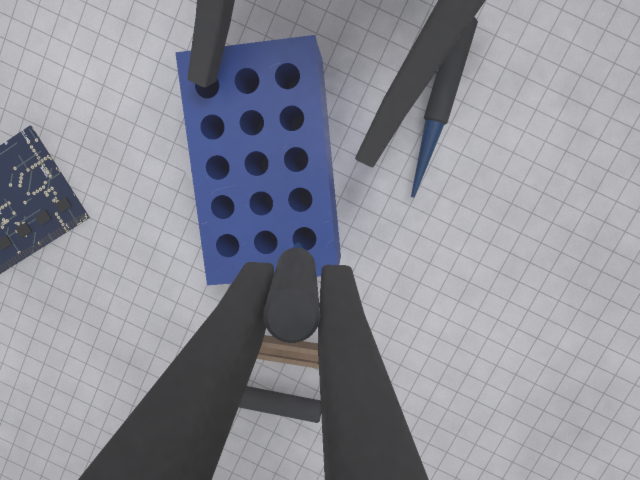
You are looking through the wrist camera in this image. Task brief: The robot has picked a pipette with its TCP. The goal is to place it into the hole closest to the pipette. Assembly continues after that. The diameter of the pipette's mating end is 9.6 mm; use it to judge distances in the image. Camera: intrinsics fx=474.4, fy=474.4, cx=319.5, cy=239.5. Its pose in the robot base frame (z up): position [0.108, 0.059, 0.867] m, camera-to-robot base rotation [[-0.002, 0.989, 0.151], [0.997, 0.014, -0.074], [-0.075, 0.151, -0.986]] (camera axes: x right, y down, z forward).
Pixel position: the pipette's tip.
[298, 244]

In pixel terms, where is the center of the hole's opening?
[304, 239]

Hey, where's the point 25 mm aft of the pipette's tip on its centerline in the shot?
[297, 257]

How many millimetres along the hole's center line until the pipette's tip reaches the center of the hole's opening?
Hard to tell from nearly end-on: probably 6 to 28 mm. A look from the side would help.

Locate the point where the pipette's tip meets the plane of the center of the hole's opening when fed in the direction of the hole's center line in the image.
[304, 236]

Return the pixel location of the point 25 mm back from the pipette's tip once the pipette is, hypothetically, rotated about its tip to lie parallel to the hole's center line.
[289, 256]

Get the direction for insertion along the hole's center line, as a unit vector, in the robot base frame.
[0.00, 0.00, -1.00]

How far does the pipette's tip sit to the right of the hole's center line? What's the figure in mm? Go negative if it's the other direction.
0.0

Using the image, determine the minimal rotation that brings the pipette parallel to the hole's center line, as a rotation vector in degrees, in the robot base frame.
[6, -1, 0]

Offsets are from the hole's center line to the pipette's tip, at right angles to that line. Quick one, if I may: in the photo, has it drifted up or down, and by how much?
Up, 1.0 mm

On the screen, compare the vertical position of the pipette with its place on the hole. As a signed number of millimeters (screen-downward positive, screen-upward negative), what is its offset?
-1.0 mm

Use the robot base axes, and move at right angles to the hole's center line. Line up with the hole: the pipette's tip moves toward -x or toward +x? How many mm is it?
1.0 mm +x

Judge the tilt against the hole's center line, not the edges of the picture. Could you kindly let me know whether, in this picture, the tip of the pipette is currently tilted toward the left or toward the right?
The tip is tilted toward the left.

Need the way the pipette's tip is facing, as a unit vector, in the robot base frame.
[-0.01, -0.10, -0.99]
